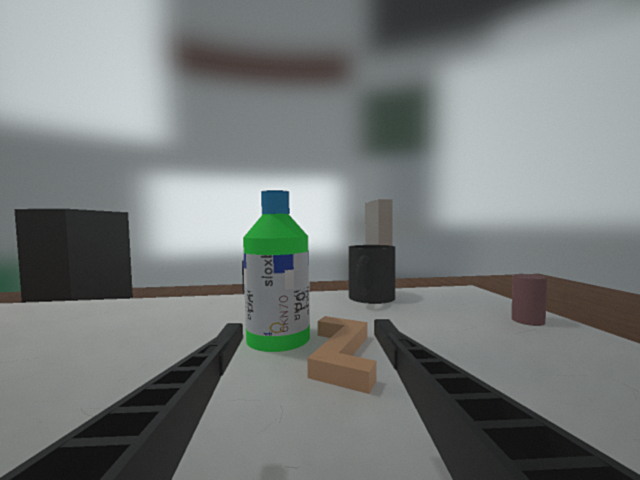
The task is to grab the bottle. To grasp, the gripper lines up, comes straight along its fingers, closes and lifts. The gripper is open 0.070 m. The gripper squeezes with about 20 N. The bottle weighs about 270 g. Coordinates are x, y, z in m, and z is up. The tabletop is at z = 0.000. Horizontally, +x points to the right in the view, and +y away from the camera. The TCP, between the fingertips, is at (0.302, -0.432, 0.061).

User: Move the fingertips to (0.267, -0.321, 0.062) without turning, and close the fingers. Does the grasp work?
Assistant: No.
